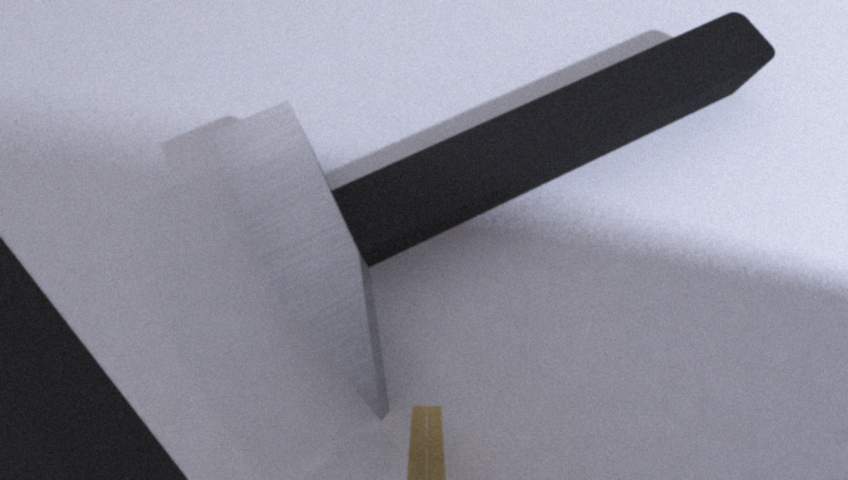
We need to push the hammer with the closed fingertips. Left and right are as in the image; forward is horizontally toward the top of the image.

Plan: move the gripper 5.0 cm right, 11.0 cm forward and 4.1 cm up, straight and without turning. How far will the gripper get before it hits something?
All the way
